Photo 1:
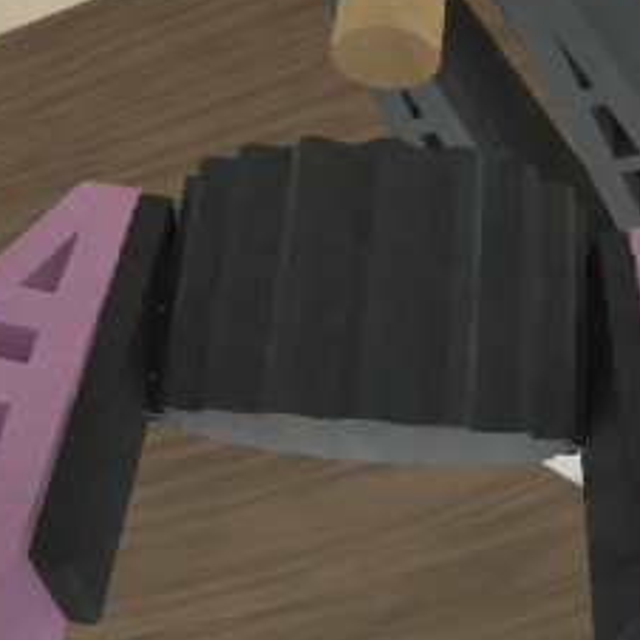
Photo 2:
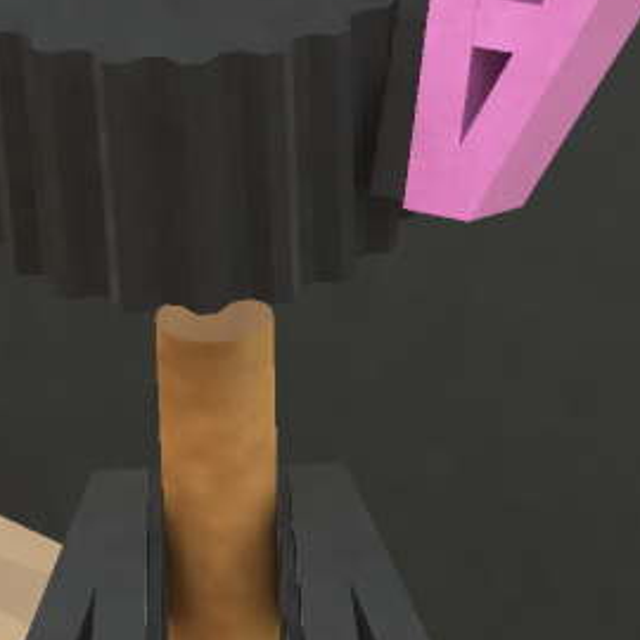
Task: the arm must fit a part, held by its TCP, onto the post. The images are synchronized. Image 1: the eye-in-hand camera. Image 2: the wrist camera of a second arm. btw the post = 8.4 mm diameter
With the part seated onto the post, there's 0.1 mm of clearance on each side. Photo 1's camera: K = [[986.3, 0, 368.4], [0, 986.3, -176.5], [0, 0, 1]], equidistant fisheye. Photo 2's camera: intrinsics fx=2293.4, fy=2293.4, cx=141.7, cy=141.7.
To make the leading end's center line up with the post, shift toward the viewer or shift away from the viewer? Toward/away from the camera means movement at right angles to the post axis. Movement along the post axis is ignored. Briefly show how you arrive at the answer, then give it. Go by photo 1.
Photo 1: leading end at (383,215), post at (384,58)
Photo 2: leading end at (197,198), post at (214,316)
Let g be the gap along the axis, d the offset away from photo 1's camera, and s the offset to the right in photo 1
s ≈ 1.4 mm
In photo 1 it looks 11.7 mm out along the axis: 0.82 g + 0.57 d - 0.01 s = 11.7
In photo 2 it looks 8.1 mm out along the axis: 0.9 g - 0.38 d - 0.2 s = 8.1
Solving: g = 11.2 mm, d = 4.5 mm
=> toward

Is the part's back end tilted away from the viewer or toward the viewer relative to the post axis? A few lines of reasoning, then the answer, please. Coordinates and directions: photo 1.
Leading end at (383,215)
10 mm back along its center line: (373,344)
If it were straight, that would be at (368,340)
The difference has a component of 5.1 px away from the viewer
At about 4.34 px/mm, that's 5.1 / 4.34 = 1.2 mm
Its back end leans asin(1.2 / 10) = 7° that way, so its leading end points toward the viewer
=> away

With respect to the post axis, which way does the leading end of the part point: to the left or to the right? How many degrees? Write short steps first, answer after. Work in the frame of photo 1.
Leading end at (383,215)
10 mm back along its center line: (373,344)
If it were straight, that would be at (368,340)
The difference has a component of 5.7 px to the right
At about 14.43 px/mm, that's 5.7 / 14.43 = 0.4 mm
Its back end leans asin(0.4 / 10) = 2° that way, so its leading end points to the left
=> 2° left
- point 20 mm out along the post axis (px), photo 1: (352,300)
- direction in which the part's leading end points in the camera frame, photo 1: [0.08, -0.74, 0.66]
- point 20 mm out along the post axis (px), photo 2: (206,52)
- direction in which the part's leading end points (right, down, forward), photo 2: [0.06, 0.88, 0.47]
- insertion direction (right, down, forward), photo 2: [0.04, 0.93, 0.36]
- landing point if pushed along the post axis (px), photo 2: (202,345)
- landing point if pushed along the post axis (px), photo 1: (398,92)
